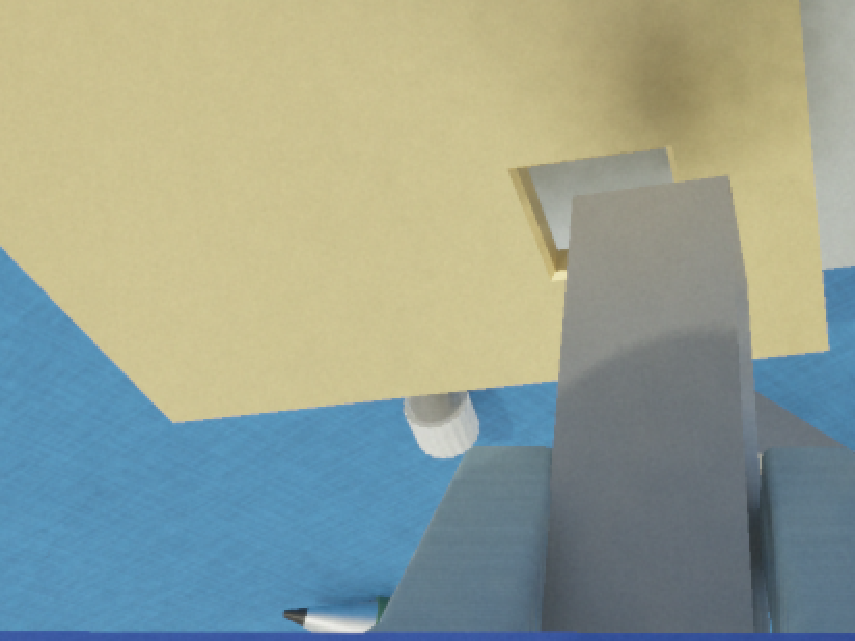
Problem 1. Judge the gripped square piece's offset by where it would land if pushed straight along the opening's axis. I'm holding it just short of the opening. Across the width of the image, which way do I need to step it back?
To the left.
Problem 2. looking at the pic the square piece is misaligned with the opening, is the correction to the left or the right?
to the left
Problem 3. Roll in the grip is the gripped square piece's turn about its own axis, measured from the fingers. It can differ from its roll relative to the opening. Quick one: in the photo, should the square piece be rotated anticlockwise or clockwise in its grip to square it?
It should be rotated clockwise in its grip.
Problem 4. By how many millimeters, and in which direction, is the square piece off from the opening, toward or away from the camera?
7.2 mm toward the camera
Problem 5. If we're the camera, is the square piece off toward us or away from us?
toward us
